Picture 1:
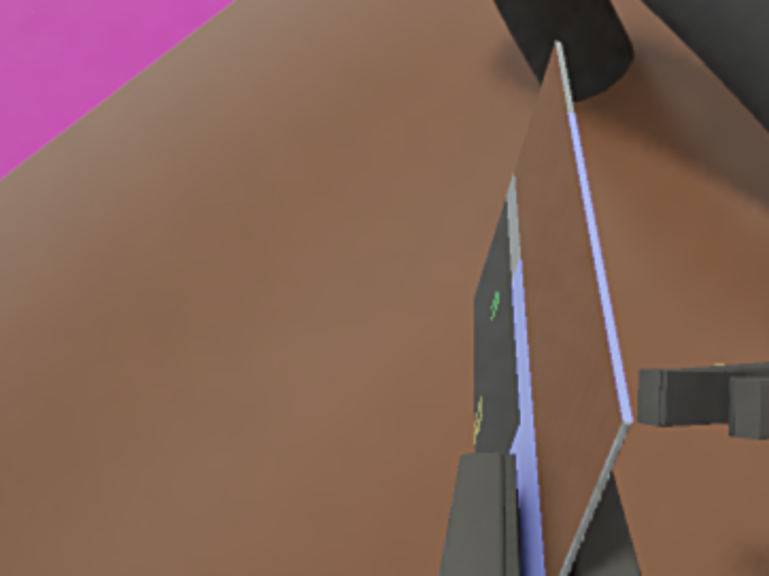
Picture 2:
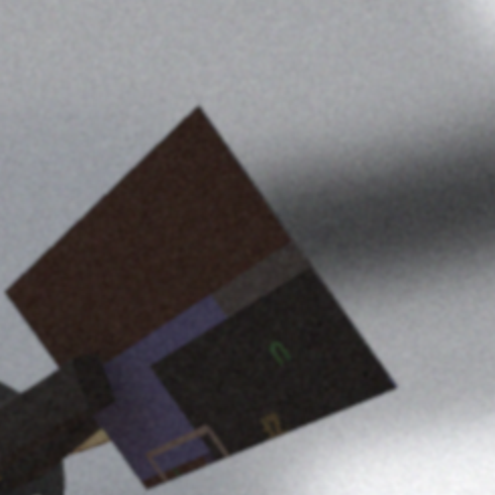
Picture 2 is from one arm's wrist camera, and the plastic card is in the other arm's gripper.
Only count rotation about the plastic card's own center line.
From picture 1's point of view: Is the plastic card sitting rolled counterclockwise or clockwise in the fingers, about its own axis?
clockwise
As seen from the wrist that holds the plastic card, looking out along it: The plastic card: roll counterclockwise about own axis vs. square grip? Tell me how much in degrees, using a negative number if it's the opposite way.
-17.9
